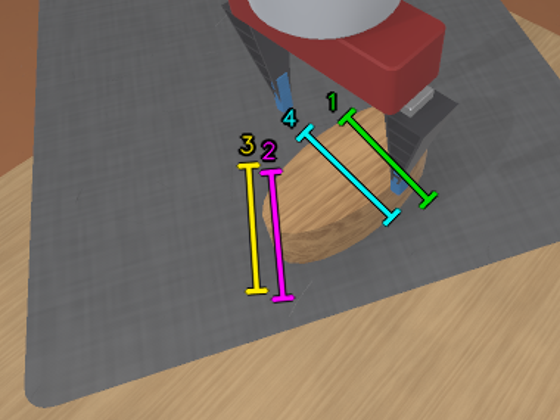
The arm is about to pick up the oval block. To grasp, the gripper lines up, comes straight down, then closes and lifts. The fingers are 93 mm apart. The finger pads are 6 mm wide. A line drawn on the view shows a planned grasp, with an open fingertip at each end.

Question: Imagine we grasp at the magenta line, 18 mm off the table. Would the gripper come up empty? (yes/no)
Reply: yes
